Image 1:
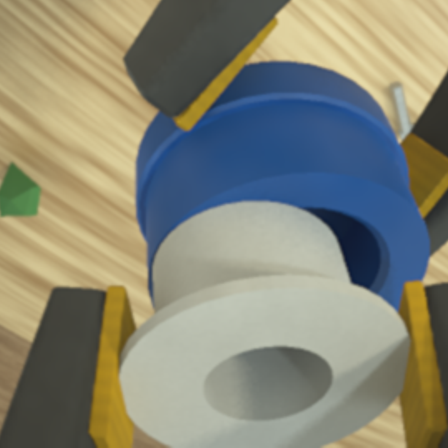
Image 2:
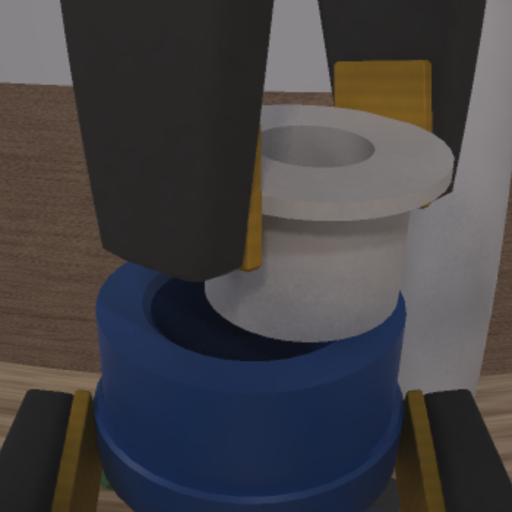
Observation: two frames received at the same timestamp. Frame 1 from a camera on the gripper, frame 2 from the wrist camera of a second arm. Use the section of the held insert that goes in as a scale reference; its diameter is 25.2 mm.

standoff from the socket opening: 0.6 mm

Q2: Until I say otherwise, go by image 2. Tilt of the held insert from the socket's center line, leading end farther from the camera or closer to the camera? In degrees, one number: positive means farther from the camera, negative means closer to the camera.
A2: 1
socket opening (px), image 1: [292, 279]
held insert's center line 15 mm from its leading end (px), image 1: [262, 354]

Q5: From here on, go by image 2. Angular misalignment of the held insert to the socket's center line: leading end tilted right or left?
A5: left
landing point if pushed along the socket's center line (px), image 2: [301, 290]
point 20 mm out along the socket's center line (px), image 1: [319, 393]
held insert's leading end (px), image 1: [247, 271]
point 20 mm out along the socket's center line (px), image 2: [254, 153]
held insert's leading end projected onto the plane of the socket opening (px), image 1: [247, 268]
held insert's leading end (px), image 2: [301, 286]
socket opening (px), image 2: [251, 299]

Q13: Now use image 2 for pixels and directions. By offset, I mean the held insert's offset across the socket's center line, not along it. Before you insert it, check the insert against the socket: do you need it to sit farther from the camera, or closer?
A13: Closer

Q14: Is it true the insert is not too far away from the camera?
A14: No
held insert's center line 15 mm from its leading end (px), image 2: [310, 182]

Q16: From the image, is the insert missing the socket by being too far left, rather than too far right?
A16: No

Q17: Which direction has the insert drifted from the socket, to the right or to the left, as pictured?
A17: It has drifted to the right.

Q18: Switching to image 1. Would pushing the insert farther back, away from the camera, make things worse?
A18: No

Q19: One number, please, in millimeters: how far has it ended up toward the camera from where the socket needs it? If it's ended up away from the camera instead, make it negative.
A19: +3.9 mm
